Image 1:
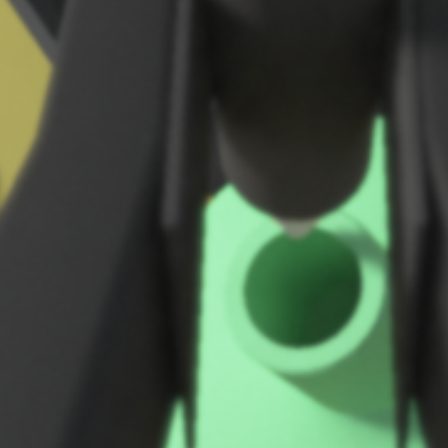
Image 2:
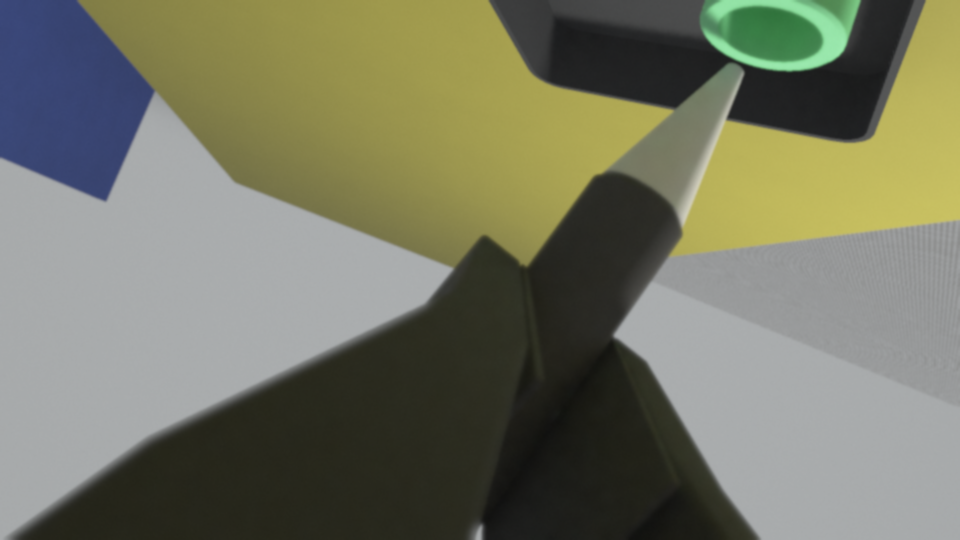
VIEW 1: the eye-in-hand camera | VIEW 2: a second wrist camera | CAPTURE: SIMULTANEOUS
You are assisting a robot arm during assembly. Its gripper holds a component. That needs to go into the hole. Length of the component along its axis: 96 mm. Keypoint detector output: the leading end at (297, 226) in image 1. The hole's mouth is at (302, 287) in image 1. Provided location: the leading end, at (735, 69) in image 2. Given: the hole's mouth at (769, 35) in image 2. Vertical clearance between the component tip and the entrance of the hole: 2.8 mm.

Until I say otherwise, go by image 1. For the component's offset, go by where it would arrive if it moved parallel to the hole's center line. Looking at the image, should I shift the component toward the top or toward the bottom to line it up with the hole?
Shift it toward the bottom of the image.
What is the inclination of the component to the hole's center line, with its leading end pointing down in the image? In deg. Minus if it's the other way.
1
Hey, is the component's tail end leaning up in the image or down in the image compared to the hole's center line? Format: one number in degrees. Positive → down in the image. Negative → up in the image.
-1
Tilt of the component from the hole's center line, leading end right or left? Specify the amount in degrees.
16° left
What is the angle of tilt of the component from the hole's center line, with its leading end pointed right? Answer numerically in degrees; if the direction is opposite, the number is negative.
-16
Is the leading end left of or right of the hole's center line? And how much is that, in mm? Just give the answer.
0.3 mm right
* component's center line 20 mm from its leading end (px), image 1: (296, 155)
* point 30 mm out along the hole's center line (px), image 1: (196, 195)
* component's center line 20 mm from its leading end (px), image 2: (644, 197)
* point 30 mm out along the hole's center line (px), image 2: (687, 277)
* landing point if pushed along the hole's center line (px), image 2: (742, 49)
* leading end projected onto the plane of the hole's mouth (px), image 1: (305, 234)
